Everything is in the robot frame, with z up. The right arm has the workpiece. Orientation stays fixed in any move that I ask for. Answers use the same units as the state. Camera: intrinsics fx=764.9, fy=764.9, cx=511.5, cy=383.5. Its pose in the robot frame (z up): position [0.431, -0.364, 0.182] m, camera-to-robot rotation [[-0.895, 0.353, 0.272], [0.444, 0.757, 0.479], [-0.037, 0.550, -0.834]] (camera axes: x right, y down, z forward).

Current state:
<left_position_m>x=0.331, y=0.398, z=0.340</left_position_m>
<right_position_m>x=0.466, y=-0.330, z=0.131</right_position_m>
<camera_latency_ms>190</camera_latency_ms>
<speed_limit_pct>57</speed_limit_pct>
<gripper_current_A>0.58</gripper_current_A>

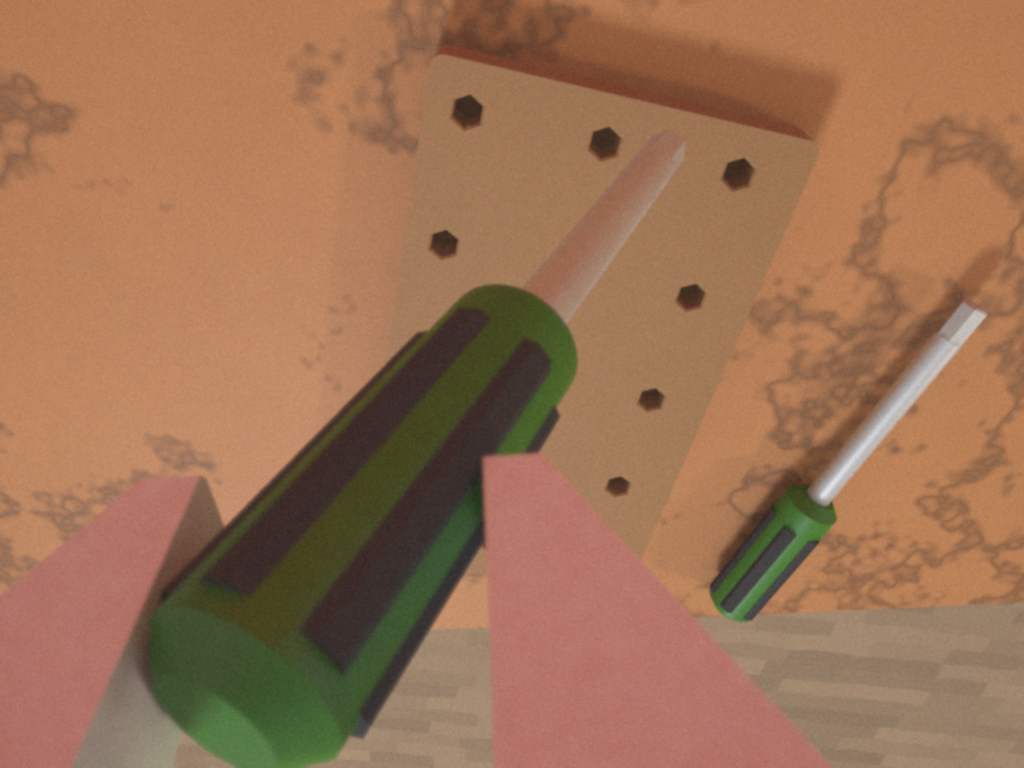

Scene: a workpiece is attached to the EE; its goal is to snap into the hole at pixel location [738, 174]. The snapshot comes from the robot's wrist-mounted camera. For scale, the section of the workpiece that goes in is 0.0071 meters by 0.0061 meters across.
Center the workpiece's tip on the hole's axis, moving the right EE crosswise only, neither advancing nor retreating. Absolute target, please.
x=0.453, y=-0.308, z=0.131
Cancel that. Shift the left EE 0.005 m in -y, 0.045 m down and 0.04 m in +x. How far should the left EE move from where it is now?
x=0.040, y=-0.005, z=-0.045
